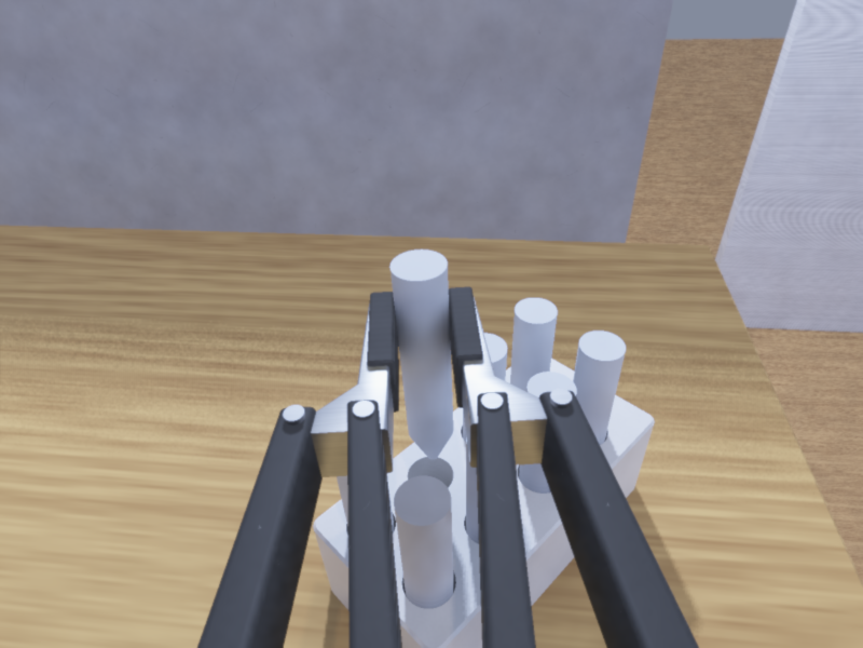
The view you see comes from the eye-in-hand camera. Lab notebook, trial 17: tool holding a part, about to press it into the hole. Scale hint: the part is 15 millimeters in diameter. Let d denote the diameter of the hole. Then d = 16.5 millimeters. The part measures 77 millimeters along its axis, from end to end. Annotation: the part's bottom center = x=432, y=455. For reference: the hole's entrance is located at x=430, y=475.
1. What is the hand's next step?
Shift the part 0.0012 m left. Then push it straight in.
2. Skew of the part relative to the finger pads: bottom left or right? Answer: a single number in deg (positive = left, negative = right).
-1
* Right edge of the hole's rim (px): x=453, y=473
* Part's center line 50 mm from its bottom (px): x=424, y=344
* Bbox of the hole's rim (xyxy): [407, 456, 453, 494]
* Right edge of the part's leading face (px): x=438, y=455
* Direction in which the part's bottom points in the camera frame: [0.05, 0.78, 0.62]
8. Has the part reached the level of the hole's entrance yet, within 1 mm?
No
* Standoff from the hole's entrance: 0.0111 m
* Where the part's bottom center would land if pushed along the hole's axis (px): x=433, y=475
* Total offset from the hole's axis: 0.0012 m
